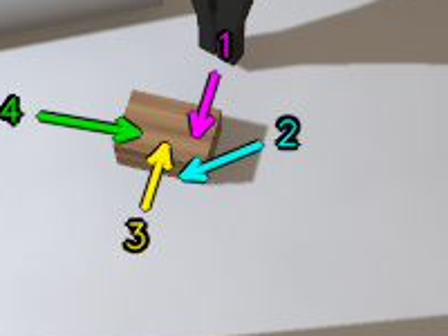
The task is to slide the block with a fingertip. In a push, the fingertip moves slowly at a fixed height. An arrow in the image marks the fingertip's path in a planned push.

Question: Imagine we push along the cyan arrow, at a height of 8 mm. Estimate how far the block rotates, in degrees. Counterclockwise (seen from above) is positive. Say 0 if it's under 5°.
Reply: -35
